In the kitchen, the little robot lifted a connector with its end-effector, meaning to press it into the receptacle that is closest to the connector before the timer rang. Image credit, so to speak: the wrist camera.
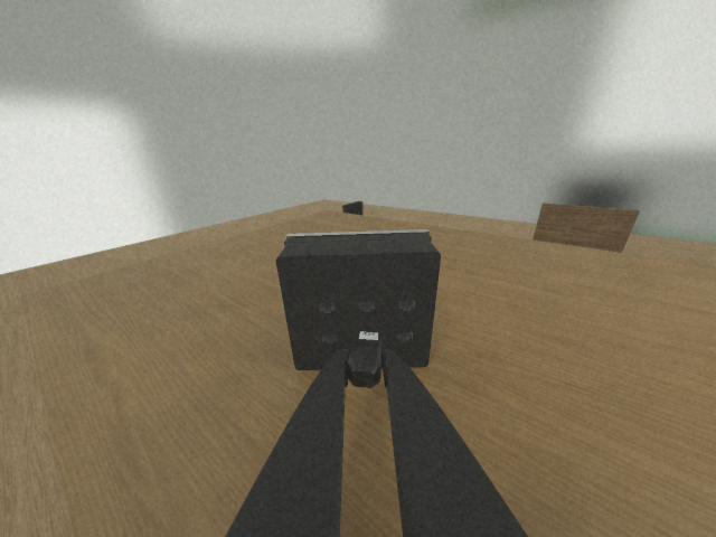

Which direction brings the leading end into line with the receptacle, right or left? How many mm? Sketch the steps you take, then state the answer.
Leading end at (369, 336), receptacle at (366, 305)
Gap along the axis ≈ 29.5 mm
Pushed straight in, it lands at (367, 311)
Its miss has a component of 0.2 px right
Scale that way ≈ 1.33 px/mm
Offset = 0.2 / 1.33 = 0.2 mm
Answer: Left, 0.2 mm
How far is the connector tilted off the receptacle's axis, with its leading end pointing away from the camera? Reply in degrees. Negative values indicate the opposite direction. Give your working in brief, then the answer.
Leading end at (369, 336)
30 mm back along its center line: (365, 365)
If it were straight, that would be at (371, 372)
The difference has a component of 6.5 px towards the camera
At about 1.36 px/mm, that's 6.5 / 1.36 = 4.8 mm
Its back end leans asin(4.8 / 30) = 9° that way, so its leading end points away from the camera
Answer: +9
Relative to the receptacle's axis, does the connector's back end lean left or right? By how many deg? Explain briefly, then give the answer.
Leading end at (369, 336)
30 mm back along its center line: (365, 365)
If it were straight, that would be at (371, 372)
The difference has a component of 6.2 px left
At about 1.83 px/mm, that's 6.2 / 1.83 = 3.4 mm
Its back end leans asin(3.4 / 30) = 7° that way, so its leading end points right
Answer: Left, 7 degrees
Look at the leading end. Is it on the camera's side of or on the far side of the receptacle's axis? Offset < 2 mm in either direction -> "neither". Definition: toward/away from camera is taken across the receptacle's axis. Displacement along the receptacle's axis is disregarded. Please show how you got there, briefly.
Leading end at (369, 336), receptacle at (366, 305)
Gap along the axis ≈ 29.5 mm
Pushed straight in, it lands at (367, 311)
Its miss has a component of 5.4 px away from the camera
Scale that way ≈ 1.12 px/mm
Offset = 5.4 / 1.12 = 4.8 mm
Answer: Far side
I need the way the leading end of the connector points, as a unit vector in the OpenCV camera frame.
[0.13, -0.29, 0.95]
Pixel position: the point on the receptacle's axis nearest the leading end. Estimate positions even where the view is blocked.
(368, 330)
